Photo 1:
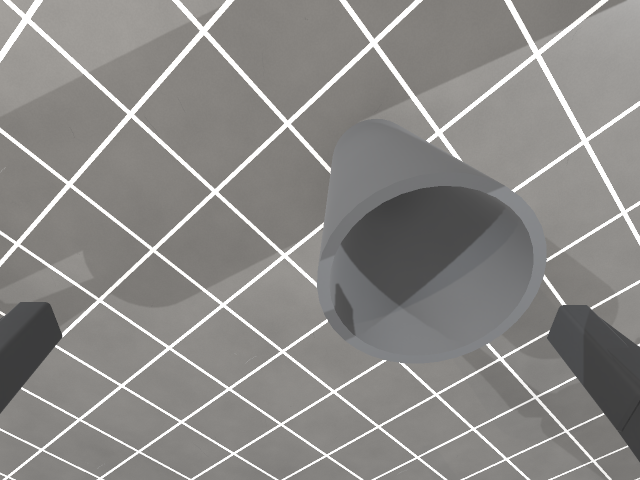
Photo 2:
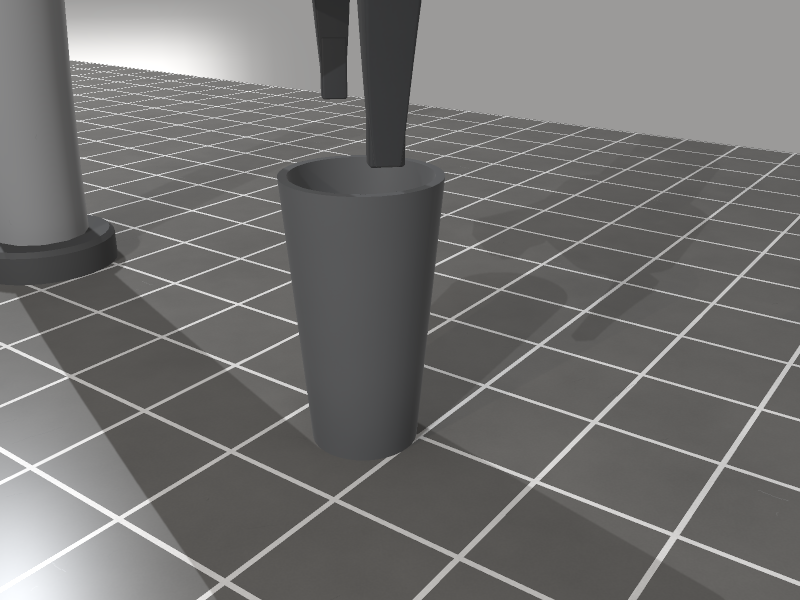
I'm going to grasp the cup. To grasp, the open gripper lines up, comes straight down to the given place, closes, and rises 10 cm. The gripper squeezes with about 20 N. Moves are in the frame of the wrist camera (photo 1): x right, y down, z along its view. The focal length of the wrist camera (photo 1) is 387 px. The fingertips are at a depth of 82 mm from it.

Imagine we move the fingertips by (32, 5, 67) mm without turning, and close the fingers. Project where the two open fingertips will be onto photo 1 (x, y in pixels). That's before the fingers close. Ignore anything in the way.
(260, 296) and (531, 297)

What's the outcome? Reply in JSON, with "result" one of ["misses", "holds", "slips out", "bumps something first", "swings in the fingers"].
{"result": "slips out"}
